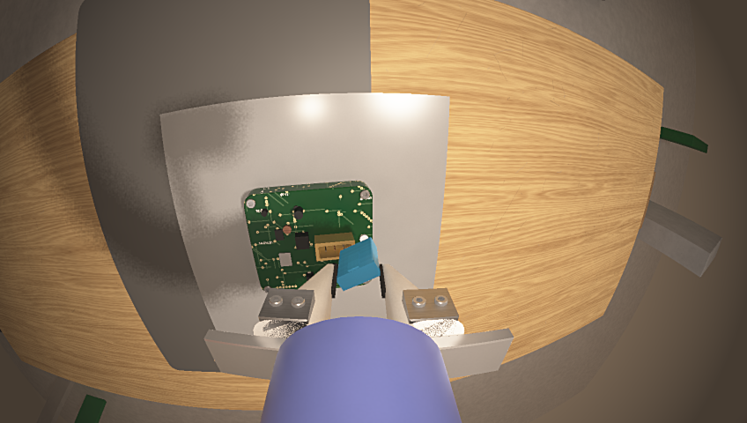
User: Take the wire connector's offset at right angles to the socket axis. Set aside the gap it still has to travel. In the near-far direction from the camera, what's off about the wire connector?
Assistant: It's too near the camera.
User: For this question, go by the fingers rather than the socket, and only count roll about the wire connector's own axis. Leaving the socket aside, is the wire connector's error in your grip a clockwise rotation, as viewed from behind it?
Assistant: No
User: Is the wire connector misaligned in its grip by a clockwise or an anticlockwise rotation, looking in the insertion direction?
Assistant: Anticlockwise
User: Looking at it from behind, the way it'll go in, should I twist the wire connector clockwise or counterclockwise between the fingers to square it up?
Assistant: clockwise
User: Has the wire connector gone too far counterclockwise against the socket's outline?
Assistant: Yes
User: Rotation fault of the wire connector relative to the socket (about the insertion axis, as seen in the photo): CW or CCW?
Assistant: CCW
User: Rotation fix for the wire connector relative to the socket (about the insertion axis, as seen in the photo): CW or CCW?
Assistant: CW
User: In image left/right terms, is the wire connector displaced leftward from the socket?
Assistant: No
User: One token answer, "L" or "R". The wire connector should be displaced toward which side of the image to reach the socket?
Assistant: L
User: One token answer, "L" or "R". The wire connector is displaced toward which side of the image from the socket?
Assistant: R
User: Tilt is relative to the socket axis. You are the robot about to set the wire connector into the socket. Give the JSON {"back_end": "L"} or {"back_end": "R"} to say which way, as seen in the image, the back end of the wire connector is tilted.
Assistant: {"back_end": "L"}
